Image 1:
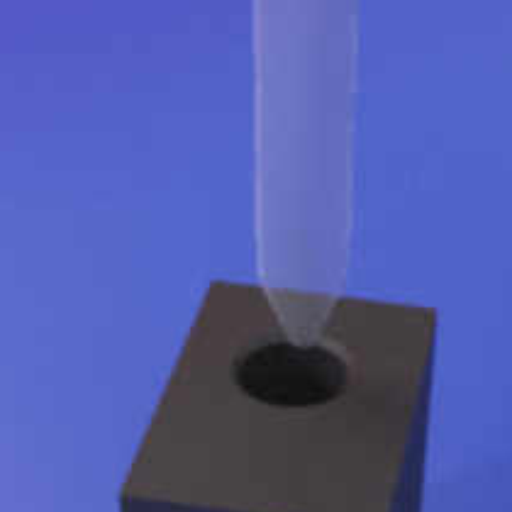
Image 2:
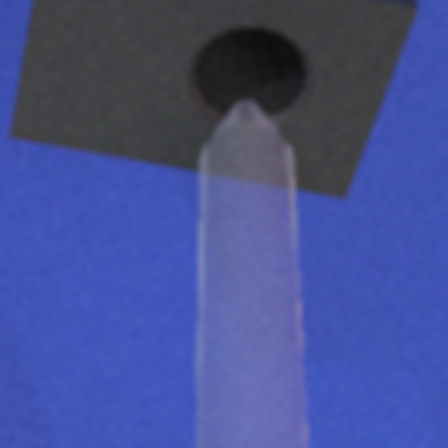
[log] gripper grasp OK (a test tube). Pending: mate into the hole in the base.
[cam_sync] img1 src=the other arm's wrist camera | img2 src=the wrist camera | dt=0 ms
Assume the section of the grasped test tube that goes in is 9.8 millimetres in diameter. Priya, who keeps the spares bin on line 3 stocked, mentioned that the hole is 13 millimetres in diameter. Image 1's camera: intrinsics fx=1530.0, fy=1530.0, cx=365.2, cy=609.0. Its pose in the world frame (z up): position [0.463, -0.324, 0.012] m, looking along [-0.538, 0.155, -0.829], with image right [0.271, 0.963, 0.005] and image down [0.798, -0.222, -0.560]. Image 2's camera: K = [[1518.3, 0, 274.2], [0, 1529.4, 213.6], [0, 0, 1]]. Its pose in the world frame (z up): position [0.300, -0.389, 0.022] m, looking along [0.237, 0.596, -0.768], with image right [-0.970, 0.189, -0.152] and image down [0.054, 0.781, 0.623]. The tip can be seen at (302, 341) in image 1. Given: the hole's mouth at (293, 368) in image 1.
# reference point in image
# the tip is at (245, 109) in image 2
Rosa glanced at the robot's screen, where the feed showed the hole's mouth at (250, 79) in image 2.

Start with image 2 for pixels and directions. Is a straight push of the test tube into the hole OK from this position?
Yes. It's lined up and straight, so guide it straight in.
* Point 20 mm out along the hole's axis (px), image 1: (293, 216)
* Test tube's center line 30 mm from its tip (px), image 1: (305, 94)
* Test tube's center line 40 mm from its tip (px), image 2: (250, 377)
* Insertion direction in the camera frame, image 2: [-0.02, -0.66, 0.75]
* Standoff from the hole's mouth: 4.2 mm
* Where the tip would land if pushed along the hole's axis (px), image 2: (245, 86)
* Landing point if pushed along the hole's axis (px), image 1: (302, 371)
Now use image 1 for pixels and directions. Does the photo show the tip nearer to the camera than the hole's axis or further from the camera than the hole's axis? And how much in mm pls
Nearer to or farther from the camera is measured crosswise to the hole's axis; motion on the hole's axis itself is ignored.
Nearer, 0.5 mm
